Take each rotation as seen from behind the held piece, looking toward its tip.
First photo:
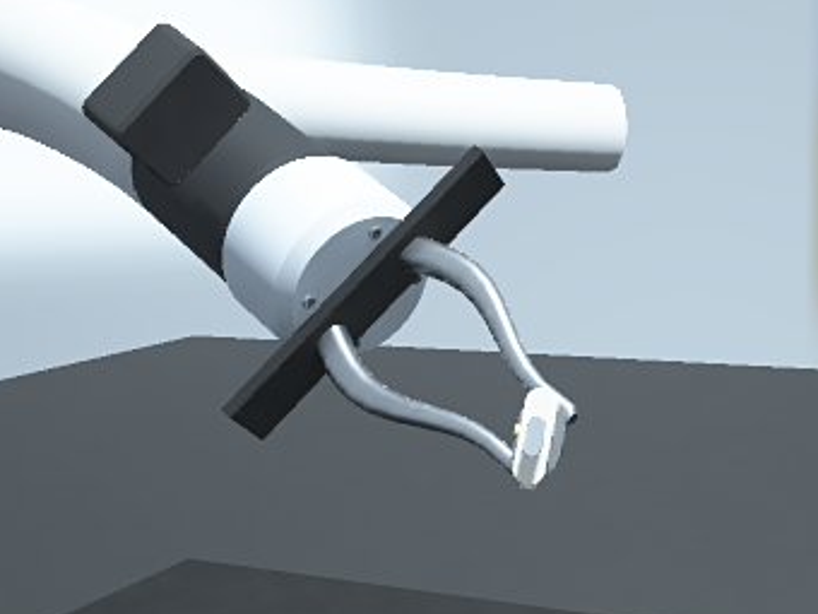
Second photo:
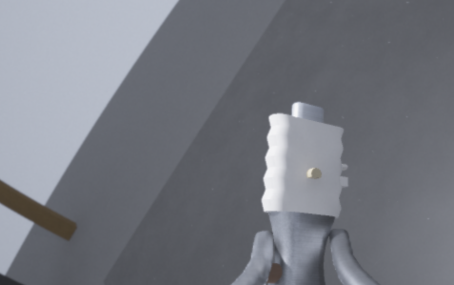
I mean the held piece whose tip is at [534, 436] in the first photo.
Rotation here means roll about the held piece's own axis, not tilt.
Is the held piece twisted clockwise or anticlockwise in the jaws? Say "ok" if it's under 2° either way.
clockwise

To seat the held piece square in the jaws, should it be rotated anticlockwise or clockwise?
anticlockwise
